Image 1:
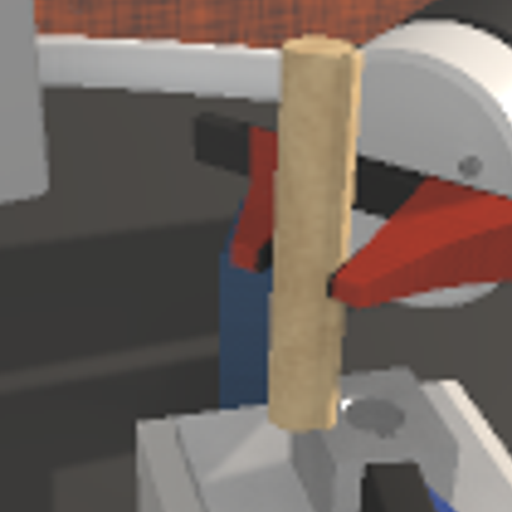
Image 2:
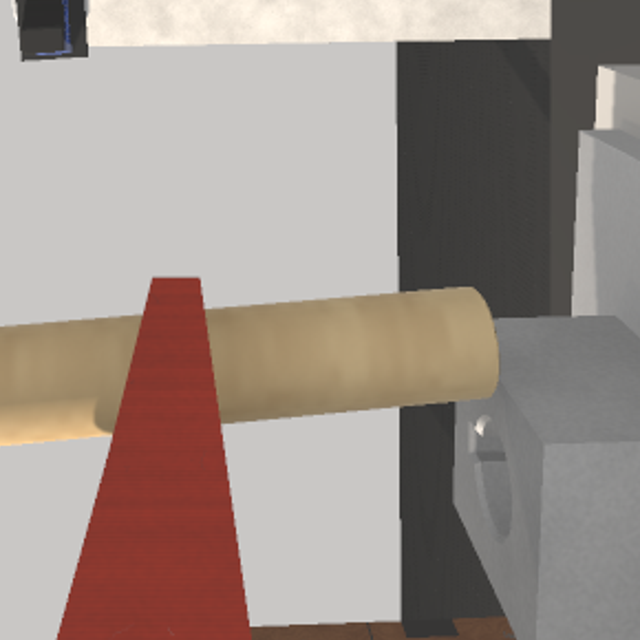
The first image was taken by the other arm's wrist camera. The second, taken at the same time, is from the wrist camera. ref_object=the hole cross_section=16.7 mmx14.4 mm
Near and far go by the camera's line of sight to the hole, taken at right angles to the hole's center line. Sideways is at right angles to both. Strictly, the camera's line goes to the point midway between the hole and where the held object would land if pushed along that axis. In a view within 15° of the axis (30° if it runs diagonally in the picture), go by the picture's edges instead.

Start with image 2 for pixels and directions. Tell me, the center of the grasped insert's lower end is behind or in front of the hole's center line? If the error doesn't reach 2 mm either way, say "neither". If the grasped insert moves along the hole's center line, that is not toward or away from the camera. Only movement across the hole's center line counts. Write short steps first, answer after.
Image 2: tip at (479, 341), hole at (491, 477)
Image 1: tip at (297, 417), hole at (373, 412)
Let g be the gap along the axis, d the offset away from image 2's camera, and s the offset downward in image 2
s ≈ -17.0 mm
In image 2 it looks -0.8 mm out along the axis: 0.96 g + 0.28 d + 0.02 s = -0.8
In image 1 it looks -17.6 mm across the axis (right is positive): 0.78 d + 0.62 s = -17.6
Solving: g = 2.2 mm, d = -9.1 mm
So: in front

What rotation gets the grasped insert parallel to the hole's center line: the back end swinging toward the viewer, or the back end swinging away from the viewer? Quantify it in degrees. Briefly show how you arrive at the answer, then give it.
If it were straight, the grasped insert would be seen about 74° from end-on
It's seen about 70° from end-on
Its back end leans 74 - 70 = 4° toward the viewer, so its tip points away from the viewer
So: away, 4°

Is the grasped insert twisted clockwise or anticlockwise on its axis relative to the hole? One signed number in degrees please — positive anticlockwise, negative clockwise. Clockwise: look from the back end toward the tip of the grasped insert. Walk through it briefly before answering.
Across its tip, its midline runs from (465, 290) to (493, 395)
Matched to the hole, that would run from (479, 290) to (479, 391)
So it's rolled about 42° anticlockwise
So: 42
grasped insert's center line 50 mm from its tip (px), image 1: (308, 214)
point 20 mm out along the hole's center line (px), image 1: (380, 341)
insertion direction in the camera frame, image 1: [0.00, 0.81, 0.59]
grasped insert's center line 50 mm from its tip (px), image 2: (96, 376)
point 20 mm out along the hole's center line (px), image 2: (343, 482)
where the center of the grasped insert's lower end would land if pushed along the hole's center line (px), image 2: (494, 340)
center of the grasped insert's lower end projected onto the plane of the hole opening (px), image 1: (296, 424)

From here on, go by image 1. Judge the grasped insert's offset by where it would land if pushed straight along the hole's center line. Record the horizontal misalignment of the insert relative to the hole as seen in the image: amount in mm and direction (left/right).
17.9 mm left
